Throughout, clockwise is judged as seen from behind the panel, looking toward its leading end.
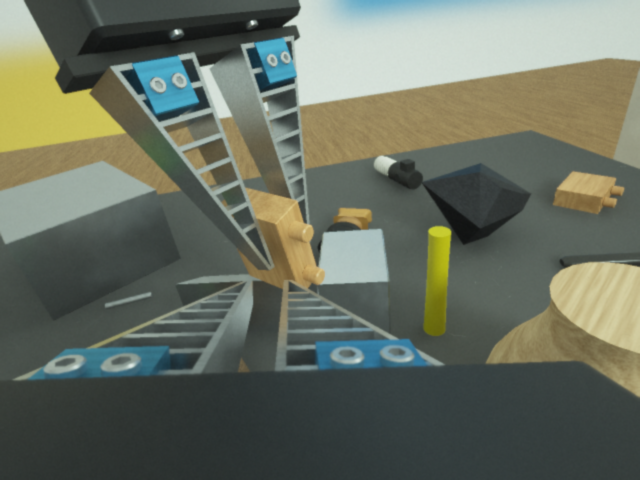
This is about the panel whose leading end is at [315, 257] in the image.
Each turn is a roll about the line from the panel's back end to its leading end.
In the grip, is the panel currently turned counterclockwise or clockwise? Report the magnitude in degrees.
Clockwise, 12.4°
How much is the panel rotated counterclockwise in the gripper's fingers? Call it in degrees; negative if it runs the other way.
-12.4
